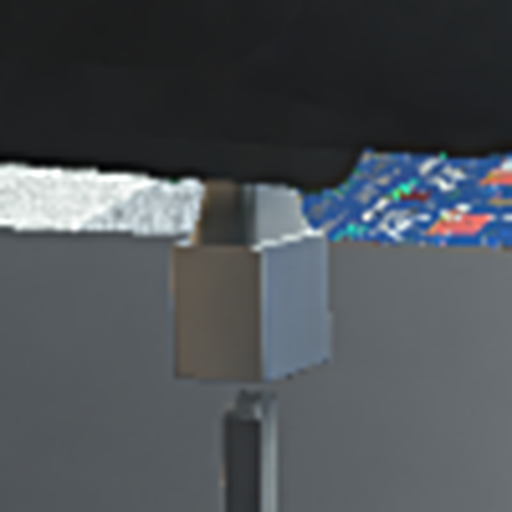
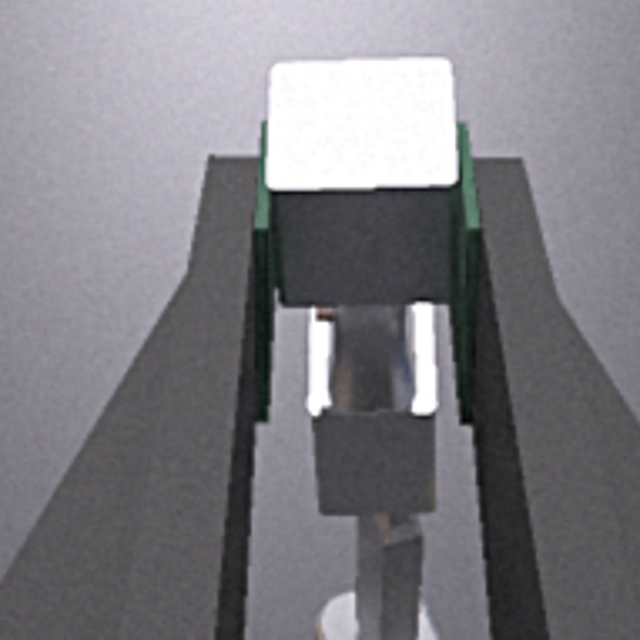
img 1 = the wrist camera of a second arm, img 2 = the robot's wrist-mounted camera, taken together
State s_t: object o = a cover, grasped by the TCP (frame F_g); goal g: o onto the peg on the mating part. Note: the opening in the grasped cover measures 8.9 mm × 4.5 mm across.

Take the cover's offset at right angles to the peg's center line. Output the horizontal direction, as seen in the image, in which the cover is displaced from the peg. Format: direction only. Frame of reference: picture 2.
left
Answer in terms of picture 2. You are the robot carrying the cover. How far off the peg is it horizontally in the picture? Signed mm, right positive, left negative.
-1.6 mm
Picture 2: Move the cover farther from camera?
No
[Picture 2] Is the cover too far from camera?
Yes
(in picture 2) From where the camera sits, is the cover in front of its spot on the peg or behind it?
behind
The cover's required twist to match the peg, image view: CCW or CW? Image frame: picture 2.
CCW
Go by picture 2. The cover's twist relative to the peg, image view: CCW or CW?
CW
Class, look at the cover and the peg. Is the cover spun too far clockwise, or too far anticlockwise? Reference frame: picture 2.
clockwise
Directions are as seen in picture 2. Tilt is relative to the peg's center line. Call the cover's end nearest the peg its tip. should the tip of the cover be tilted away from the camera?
yes
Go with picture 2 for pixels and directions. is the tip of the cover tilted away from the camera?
no
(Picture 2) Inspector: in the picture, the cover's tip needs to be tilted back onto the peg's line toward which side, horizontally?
Left
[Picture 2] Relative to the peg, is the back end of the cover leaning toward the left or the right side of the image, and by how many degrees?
Toward the left side, 3 degrees
